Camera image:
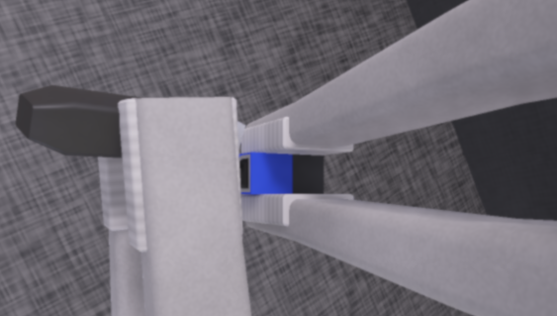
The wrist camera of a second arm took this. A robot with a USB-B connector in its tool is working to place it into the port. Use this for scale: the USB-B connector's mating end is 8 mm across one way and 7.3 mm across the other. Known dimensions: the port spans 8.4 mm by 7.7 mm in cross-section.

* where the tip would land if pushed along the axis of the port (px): (271, 138)

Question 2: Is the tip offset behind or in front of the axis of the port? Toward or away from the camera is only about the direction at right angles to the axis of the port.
in front

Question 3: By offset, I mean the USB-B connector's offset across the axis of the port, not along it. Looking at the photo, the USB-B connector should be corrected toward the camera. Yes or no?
No

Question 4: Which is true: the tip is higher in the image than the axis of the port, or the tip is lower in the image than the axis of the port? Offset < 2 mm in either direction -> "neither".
higher

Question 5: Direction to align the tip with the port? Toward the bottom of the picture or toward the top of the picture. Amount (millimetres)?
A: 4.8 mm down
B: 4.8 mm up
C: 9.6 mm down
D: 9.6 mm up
C
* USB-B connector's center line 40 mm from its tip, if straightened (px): (53, 125)

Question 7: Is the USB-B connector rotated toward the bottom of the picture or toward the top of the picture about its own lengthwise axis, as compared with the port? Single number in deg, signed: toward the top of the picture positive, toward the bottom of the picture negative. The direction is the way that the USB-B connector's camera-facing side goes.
-24
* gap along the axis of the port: 10.5 mm

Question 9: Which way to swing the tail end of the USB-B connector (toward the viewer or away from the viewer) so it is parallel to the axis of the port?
away

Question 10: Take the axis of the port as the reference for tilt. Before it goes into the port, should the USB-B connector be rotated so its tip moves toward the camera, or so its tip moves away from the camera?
It should be rotated so its tip moves toward the camera.
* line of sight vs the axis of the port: 65°
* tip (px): (233, 136)

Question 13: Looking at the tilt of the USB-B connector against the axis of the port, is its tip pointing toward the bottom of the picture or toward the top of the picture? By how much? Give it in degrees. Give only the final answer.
down, 1°

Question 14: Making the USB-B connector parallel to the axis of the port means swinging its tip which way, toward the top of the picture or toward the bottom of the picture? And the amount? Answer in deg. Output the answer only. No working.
up, 1°
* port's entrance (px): (242, 173)
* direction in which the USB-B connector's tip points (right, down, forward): [0.72, 0.00, 0.69]
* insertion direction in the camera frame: [0.87, 0.00, 0.49]
